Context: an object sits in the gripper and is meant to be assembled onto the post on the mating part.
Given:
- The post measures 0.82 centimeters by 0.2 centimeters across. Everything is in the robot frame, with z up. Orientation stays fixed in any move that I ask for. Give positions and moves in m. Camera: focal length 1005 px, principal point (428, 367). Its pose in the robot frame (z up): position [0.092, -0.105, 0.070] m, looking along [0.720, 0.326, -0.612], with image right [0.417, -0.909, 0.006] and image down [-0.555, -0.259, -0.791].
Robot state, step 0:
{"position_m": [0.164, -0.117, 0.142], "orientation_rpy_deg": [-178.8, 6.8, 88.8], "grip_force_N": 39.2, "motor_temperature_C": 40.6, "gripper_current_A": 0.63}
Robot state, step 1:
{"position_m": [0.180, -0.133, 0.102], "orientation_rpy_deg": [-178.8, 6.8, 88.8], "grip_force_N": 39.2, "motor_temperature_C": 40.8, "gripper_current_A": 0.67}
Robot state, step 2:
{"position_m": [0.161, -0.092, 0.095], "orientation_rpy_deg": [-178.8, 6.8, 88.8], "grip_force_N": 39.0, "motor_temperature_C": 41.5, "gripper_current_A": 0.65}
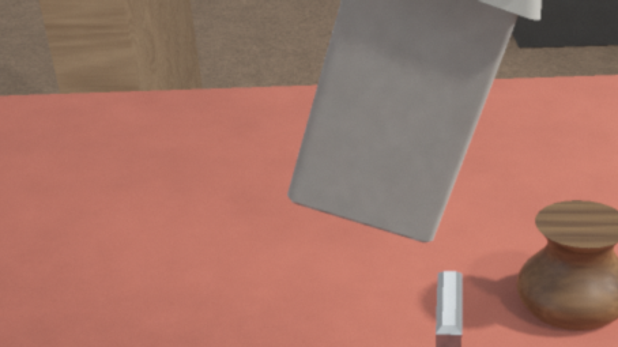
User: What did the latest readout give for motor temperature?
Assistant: 41.5 C
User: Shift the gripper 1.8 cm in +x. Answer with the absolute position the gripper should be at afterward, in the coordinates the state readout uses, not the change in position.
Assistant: [0.179, -0.092, 0.095]
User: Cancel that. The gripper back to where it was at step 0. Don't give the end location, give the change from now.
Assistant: [0.003, -0.025, 0.047]
